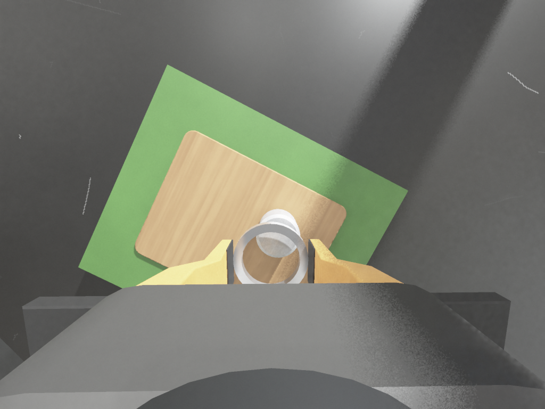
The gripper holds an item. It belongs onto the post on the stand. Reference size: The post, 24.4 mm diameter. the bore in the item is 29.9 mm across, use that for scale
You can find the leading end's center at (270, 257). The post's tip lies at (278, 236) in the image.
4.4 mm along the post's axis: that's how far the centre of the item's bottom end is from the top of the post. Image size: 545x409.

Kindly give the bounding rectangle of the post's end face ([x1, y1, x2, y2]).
[258, 217, 297, 255]
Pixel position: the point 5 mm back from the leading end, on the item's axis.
(270, 260)
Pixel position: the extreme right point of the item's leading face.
(306, 257)
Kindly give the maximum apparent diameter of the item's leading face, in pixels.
72 px
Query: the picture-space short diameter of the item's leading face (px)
69 px
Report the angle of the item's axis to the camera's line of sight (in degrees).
20°
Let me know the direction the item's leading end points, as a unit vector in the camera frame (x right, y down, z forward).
[-0.02, -0.15, 0.99]
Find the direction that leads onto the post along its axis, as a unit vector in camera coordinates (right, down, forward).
[0.00, -0.10, 0.99]
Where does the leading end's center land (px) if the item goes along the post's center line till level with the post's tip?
(271, 254)
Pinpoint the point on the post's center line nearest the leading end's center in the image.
(278, 238)
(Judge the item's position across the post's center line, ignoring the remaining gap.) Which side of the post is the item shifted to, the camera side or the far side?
The far side, 10.1 mm.
